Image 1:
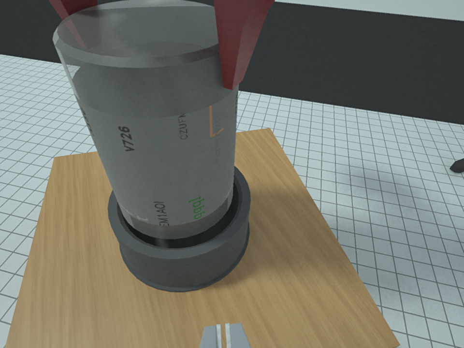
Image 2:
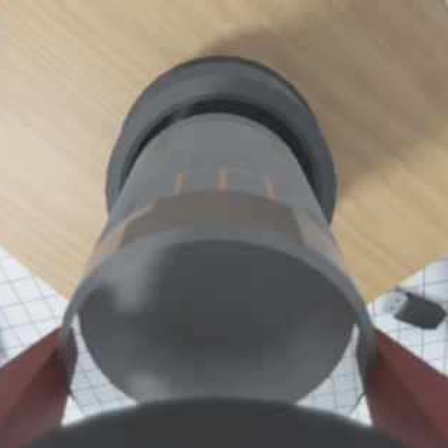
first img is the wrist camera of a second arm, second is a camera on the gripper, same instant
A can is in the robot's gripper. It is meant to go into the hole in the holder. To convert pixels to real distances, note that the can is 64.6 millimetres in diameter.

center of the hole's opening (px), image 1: (181,194)
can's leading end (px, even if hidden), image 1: (178,193)
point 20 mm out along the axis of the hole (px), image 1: (177,170)
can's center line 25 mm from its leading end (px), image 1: (173,162)
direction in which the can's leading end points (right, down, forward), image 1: [-0.03, 0.70, 0.71]
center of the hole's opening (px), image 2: (220,206)
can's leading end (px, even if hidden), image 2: (216,210)
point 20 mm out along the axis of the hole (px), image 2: (221,228)
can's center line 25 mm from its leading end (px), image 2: (216,239)
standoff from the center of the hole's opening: 1.6 mm
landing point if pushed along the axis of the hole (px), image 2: (216,208)
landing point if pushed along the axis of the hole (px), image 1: (178,194)

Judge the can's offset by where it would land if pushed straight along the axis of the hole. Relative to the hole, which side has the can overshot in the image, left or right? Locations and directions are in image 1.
Left

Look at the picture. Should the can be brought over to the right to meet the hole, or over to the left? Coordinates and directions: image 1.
right

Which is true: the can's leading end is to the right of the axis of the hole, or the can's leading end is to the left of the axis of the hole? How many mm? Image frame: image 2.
1.4 mm left

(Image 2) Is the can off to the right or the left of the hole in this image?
The left
